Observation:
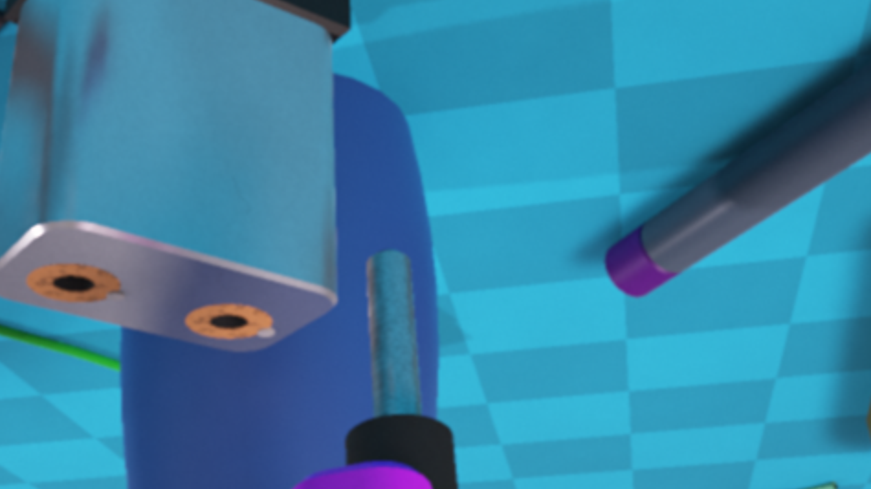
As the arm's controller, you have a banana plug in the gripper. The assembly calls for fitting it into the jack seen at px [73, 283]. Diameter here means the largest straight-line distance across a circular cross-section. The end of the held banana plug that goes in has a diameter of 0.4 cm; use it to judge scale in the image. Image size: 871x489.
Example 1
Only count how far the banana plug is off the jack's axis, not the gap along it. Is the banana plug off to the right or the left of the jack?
It's off to the right.

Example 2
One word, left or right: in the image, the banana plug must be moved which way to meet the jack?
left

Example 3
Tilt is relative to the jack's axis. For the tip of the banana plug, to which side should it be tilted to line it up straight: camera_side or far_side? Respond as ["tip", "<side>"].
["tip", "camera_side"]

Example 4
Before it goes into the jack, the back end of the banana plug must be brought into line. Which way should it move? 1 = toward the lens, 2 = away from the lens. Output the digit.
2

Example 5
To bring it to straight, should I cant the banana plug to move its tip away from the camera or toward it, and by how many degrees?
Tip toward the camera, 9°

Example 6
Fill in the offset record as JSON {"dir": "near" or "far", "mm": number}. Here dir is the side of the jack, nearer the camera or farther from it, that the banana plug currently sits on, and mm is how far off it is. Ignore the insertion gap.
{"dir": "near", "mm": 24.6}

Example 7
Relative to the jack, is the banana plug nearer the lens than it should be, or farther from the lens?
Nearer

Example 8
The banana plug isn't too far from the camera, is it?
No, it isn't.
